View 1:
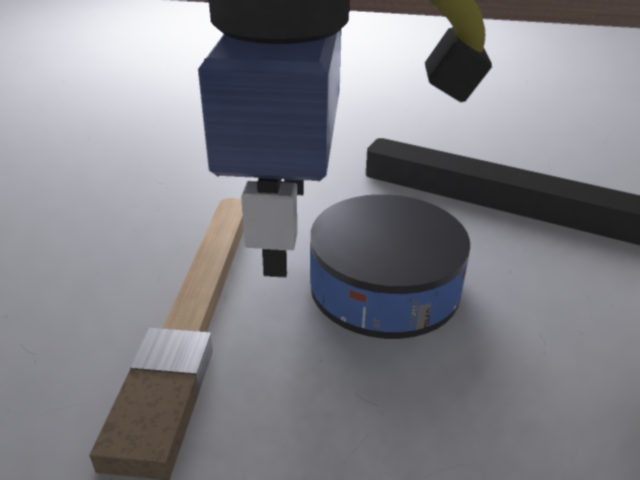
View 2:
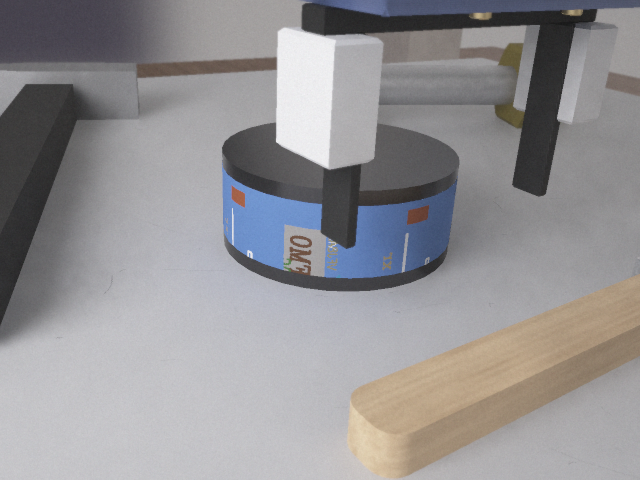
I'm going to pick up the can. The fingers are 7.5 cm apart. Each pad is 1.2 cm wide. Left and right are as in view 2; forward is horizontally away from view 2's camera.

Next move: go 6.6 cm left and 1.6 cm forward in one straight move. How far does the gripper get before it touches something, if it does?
About 1.9 cm
